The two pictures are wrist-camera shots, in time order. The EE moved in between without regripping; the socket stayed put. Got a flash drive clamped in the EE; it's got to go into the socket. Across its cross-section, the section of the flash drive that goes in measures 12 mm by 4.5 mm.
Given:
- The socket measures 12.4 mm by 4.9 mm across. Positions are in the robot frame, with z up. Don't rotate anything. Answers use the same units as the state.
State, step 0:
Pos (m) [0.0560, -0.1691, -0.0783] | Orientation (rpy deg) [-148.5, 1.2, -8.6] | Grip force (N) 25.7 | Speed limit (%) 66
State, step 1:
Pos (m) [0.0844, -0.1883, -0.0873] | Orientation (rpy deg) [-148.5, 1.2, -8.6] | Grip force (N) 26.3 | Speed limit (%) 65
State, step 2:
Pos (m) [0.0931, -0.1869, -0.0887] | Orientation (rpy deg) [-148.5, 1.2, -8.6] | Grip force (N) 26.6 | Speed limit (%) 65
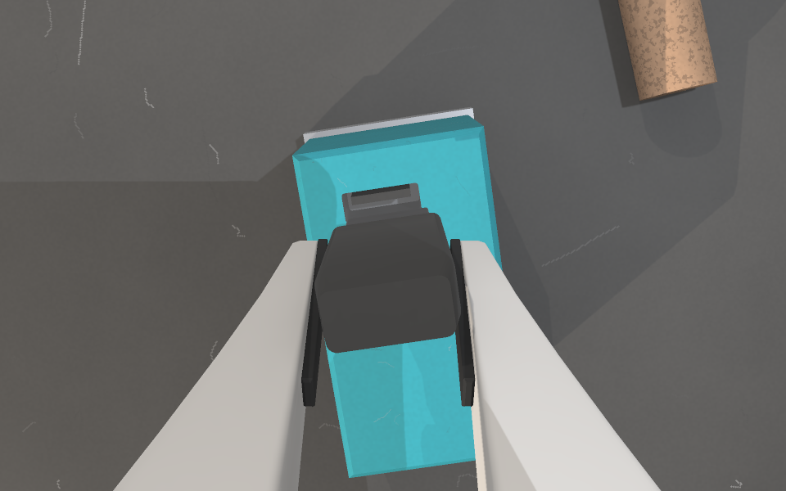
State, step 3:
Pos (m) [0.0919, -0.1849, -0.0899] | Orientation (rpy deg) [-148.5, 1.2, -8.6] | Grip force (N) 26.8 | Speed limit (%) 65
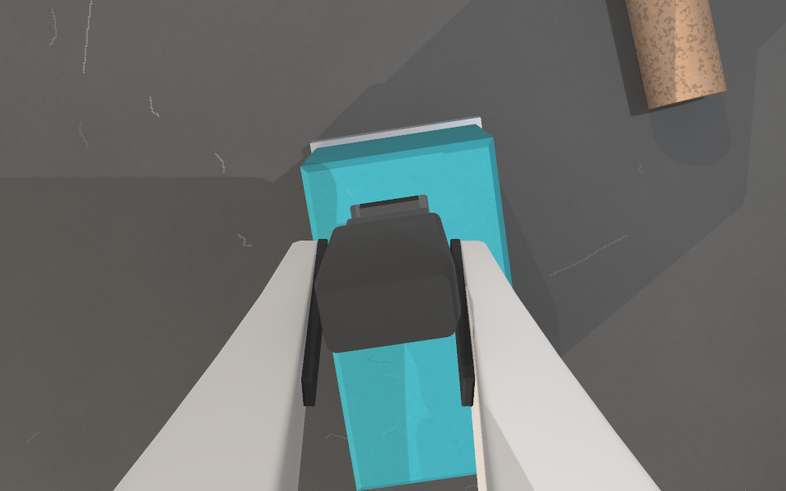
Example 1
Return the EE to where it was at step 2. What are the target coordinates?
[0.0931, -0.1869, -0.0887]

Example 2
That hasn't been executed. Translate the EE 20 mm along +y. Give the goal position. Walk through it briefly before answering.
Now at [0.0919, -0.1849, -0.0899]
Move by [0.0000, 0.0200, 0.0000]
x: 0.0919 + 0.0000 = 0.0919
y: -0.1849 + 0.0200 = -0.1649
z: -0.0899 + 0.0000 = -0.0899
So: [0.0919, -0.1649, -0.0899]

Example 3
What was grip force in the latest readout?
26.8 N
